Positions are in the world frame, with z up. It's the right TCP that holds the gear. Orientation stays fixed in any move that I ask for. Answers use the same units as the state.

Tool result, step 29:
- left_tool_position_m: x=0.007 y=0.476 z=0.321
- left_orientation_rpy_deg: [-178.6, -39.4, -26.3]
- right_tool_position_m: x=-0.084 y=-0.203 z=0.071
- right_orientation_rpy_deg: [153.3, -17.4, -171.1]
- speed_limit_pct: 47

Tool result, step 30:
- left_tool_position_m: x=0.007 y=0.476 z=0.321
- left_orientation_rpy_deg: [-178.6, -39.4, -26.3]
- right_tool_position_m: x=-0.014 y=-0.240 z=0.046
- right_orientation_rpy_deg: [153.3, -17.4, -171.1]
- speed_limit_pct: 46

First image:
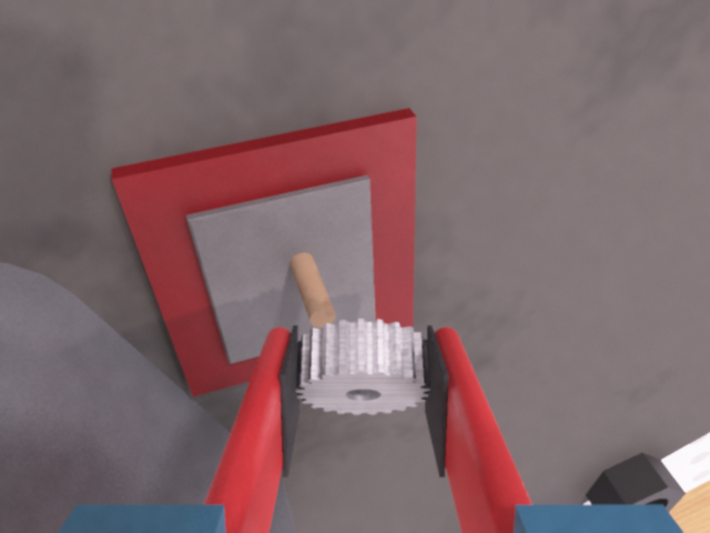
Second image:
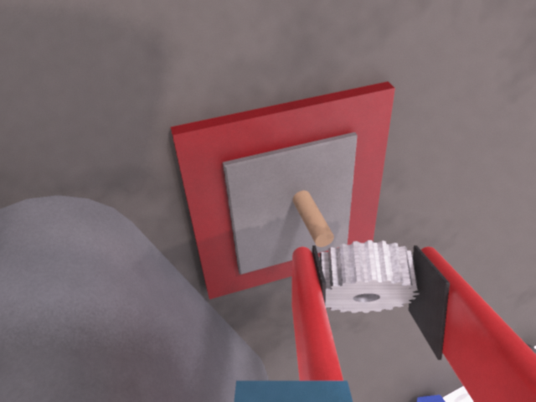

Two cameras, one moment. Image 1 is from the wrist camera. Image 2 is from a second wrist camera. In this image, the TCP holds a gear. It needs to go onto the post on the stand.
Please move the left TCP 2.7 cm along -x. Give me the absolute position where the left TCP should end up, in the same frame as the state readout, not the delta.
x=-0.020 y=0.476 z=0.321
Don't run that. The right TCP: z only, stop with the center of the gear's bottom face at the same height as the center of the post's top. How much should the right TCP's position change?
x=0.000 y=0.000 z=-0.015
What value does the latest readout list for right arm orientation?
[153.3, -17.4, -171.1]
